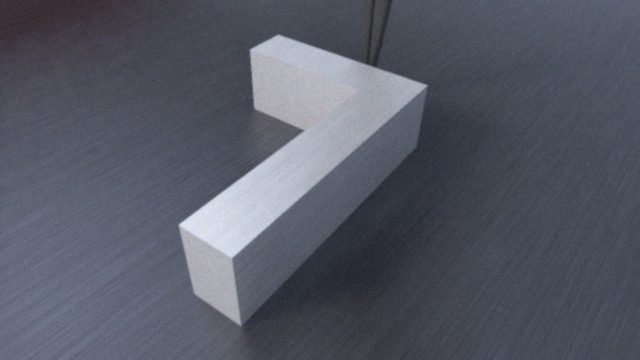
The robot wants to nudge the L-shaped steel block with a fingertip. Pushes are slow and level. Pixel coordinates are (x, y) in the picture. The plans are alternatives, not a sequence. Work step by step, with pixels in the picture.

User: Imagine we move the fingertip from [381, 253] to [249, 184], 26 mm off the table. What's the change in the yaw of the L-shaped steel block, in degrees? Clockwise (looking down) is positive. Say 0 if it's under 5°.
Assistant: Center of mass: [321, 143]
Looking along the push, its line passes 44 mm left of the center of mass.
Pushing on the left turns it clockwise.
Answer: 16

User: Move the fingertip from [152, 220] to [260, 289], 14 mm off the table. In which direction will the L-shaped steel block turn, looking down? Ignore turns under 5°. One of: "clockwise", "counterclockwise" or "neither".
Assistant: Center of mass: [321, 143]
Looking along the push, its line passes 66 mm right of the center of mass.
Pushing on the right turns it counterclockwise.
Answer: counterclockwise

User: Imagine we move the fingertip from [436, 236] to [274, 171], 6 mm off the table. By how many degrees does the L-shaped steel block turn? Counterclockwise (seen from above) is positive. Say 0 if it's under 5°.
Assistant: Center of mass: [321, 143]
Looking along the push, its line passes 14 mm left of the center of mass.
Pushing on the left turns it clockwise.
Answer: -26

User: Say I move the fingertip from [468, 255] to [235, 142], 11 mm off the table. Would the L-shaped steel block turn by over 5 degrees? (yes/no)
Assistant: Center of mass: [321, 143]
Looking along the push, its line passes 16 mm left of the center of mass.
Pushing on the left turns it clockwise.
Answer: yes

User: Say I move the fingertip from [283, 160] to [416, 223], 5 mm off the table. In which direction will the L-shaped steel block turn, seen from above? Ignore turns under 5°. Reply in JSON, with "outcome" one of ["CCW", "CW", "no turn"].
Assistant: Center of mass: [321, 143]
Looking along the push, its line passes 7 mm right of the center of mass.
Pushing on the right turns it counterclockwise.
Answer: {"outcome": "CCW"}

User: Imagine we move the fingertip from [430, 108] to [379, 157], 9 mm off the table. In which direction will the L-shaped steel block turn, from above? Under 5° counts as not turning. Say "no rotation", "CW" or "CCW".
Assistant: Center of mass: [321, 143]
Looking along the push, its line passes 19 mm left of the center of mass.
Pushing on the left turns it clockwise.
Answer: CW
